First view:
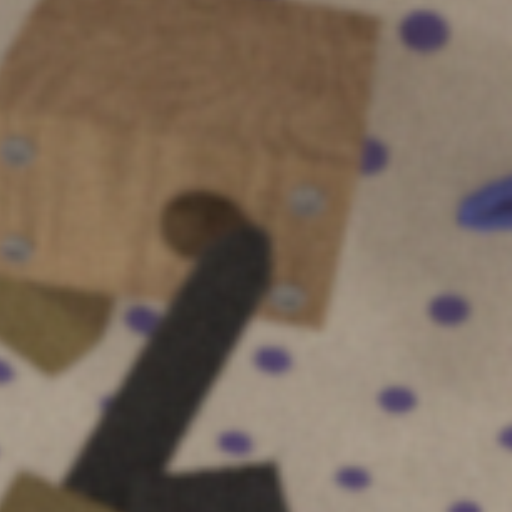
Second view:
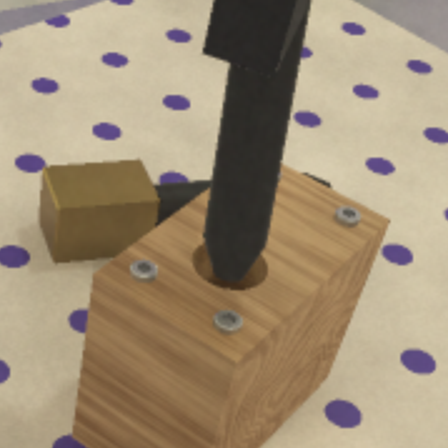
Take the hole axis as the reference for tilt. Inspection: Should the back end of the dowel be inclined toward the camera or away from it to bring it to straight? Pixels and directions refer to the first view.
The back end should be inclined 14.3° toward the camera.

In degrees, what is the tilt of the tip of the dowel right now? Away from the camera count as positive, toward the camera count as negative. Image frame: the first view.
-14.3°

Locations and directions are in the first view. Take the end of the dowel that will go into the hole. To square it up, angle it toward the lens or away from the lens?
Away from the lens

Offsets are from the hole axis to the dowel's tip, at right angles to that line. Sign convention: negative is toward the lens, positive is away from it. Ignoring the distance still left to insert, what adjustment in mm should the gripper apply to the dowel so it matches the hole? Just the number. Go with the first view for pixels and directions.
3.9

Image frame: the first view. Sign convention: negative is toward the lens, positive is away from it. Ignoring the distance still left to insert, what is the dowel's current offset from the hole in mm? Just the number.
-3.9

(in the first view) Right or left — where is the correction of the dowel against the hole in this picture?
Left

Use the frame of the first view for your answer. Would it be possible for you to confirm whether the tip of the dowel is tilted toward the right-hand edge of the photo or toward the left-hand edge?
It is tilted toward the right-hand edge.

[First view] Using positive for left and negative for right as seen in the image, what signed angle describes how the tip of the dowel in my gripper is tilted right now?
-14.6°

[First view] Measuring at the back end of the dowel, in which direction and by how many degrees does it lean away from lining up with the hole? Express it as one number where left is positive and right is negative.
+14.6°
